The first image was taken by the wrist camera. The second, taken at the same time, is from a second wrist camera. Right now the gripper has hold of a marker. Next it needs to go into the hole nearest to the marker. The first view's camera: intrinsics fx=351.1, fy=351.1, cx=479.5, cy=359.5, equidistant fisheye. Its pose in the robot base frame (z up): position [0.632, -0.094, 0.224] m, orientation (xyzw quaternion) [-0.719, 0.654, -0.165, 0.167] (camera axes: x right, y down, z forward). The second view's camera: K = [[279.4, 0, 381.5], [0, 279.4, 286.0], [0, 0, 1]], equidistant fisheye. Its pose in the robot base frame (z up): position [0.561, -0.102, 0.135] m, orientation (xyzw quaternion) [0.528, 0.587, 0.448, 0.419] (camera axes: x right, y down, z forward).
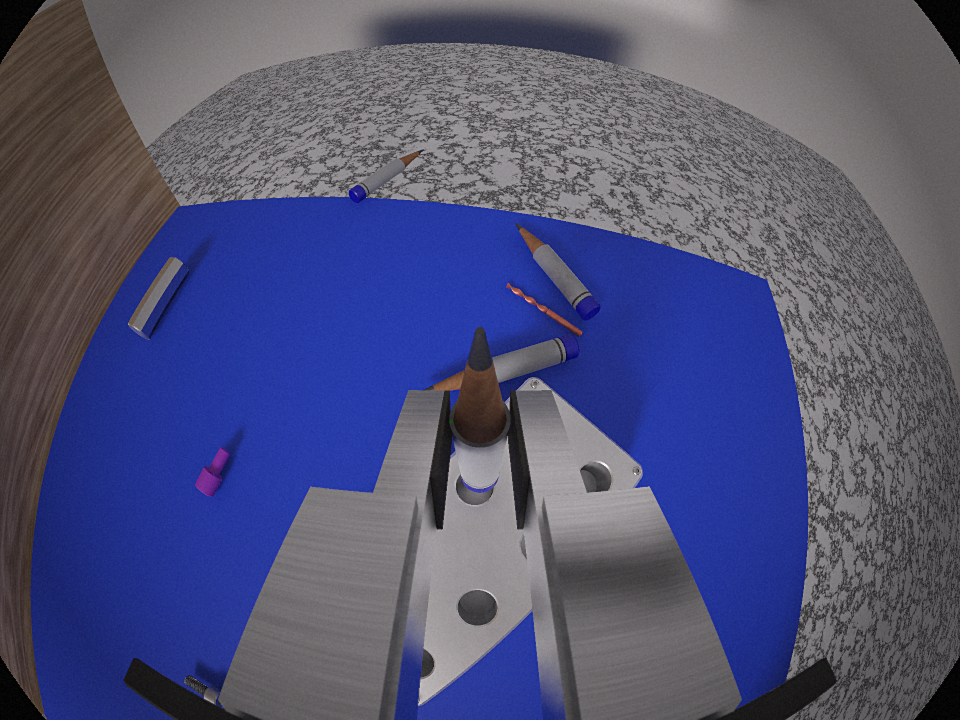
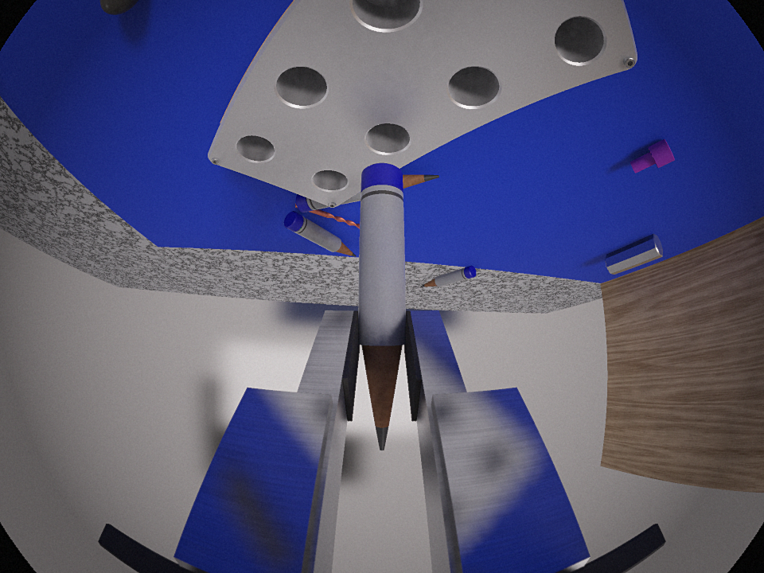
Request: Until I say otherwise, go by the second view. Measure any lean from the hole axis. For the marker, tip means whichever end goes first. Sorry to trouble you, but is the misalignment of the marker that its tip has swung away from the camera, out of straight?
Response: No

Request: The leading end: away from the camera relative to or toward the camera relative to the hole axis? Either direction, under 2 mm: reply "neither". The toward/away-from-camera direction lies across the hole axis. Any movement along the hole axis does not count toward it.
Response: away

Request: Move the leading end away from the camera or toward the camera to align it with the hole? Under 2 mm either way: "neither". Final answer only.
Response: toward
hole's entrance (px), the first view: (474, 486)
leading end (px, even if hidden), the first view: (479, 475)
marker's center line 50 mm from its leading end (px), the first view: (479, 440)
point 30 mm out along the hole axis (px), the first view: (475, 478)
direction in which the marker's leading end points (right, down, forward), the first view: [0.00, 0.53, 0.85]
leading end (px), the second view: (382, 172)
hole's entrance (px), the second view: (387, 140)
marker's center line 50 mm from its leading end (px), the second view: (382, 292)
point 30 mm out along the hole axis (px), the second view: (387, 195)
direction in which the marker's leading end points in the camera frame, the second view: [0.00, -0.99, 0.17]
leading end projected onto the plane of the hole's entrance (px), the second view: (382, 145)
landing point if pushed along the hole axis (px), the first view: (479, 479)

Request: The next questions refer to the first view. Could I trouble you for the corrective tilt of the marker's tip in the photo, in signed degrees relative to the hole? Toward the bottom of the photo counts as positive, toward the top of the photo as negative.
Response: -5°

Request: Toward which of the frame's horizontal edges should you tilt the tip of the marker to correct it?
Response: Toward the top edge
